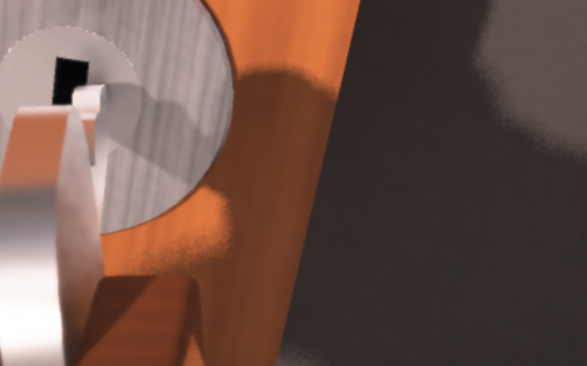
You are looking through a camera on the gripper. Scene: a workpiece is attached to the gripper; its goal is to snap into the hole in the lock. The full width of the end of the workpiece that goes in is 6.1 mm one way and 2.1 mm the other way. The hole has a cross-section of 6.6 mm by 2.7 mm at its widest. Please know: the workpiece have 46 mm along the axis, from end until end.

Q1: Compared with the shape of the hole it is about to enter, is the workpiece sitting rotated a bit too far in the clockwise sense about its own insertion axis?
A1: No
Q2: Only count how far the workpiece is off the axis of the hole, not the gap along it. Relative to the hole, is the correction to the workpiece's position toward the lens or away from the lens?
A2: Away from the lens
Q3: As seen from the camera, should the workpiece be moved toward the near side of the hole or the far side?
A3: far
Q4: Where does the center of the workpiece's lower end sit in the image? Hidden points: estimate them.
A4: [93, 95]
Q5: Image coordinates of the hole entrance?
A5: [69, 96]
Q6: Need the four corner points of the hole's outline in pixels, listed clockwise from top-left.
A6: [56, 56], [89, 61], [81, 134], [49, 129]
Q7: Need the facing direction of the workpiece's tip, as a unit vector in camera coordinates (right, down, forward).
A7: [-0.10, -0.60, 0.80]
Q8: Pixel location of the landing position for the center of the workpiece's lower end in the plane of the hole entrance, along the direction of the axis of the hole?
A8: [94, 89]
